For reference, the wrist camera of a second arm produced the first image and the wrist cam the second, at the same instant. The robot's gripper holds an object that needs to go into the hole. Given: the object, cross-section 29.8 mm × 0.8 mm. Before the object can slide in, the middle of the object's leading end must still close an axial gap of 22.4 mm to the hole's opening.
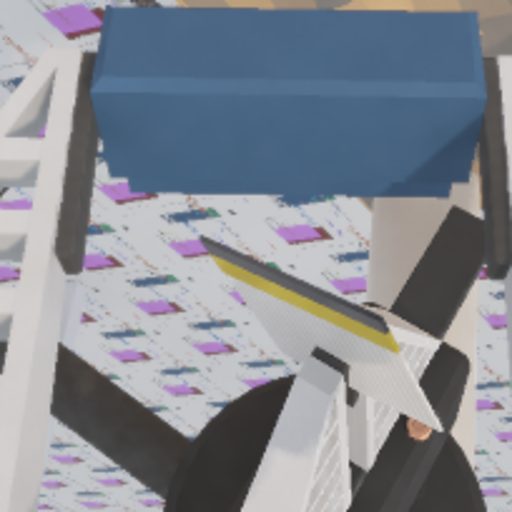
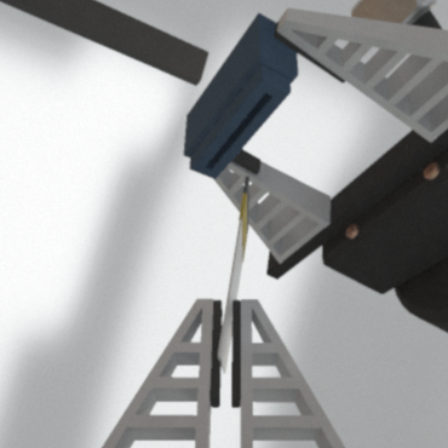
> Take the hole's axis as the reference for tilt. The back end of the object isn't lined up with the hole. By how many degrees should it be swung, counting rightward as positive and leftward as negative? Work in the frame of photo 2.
+8°
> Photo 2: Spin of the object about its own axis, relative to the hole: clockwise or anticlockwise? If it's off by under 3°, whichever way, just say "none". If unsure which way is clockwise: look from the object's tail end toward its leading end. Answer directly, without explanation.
anticlockwise
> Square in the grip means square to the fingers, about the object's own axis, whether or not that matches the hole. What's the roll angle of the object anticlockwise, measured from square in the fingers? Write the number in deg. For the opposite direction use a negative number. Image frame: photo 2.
1
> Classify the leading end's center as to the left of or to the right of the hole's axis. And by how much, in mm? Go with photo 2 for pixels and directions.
2.9 mm right
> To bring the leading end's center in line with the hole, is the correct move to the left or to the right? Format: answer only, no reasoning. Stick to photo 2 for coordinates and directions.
left
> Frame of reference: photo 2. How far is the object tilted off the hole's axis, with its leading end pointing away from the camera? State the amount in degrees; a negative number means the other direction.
-15
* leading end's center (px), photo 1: [286, 275]
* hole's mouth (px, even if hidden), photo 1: [291, 166]
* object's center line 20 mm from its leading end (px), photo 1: [326, 339]
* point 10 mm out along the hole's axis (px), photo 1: [291, 208]
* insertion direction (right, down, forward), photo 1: [0.02, -0.67, -0.74]
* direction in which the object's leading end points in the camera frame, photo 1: [-0.27, -0.65, -0.71]
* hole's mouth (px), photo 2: [236, 134]
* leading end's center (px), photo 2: [247, 204]
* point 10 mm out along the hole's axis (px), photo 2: [235, 163]
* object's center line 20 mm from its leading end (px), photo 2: [235, 283]
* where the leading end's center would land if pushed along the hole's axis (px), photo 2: [247, 137]
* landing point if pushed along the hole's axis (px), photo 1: [284, 188]
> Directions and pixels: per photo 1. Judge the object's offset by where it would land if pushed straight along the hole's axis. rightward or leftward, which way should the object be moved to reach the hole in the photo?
rightward
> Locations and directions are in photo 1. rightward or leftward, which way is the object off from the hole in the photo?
leftward
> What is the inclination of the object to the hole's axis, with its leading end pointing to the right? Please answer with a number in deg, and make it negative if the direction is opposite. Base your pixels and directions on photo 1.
-17
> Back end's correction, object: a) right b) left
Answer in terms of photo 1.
b
